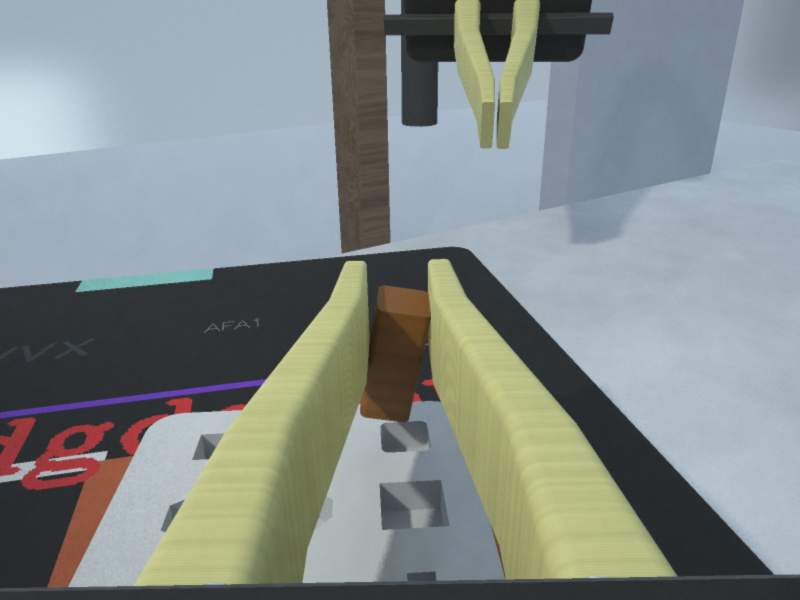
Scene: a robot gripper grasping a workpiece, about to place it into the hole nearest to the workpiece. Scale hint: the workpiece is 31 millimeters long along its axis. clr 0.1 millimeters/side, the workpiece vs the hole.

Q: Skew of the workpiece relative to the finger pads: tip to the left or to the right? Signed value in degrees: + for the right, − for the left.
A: -10
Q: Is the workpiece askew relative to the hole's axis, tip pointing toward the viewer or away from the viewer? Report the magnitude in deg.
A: away, 4 degrees
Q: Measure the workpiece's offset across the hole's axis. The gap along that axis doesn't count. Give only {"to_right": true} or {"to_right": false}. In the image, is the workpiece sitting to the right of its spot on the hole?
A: {"to_right": false}
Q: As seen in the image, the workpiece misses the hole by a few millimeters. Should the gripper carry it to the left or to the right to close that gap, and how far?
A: To the right, 5.1 mm
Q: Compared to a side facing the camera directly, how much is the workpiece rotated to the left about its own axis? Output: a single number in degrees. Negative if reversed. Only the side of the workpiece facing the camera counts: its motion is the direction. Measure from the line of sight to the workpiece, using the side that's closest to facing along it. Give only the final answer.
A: -6
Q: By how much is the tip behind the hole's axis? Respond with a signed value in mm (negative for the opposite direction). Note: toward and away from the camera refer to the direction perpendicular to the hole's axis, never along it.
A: -0.5
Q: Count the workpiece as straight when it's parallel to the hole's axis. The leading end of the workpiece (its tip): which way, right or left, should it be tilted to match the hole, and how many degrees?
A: Right, 10°
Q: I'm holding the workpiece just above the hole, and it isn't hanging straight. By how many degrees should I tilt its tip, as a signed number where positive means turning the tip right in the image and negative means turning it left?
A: 10°
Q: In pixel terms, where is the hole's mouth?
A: (404, 436)
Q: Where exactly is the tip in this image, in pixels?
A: (384, 404)
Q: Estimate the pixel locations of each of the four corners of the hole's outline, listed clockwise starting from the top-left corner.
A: (379, 422), (426, 420), (431, 450), (381, 453)
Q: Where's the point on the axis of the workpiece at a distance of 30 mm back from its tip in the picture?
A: (403, 305)
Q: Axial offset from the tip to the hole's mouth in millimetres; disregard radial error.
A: 10.8 mm
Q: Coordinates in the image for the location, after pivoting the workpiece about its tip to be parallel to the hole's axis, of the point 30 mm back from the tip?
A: (381, 299)
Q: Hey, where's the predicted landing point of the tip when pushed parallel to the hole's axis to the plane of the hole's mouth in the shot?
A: (385, 437)
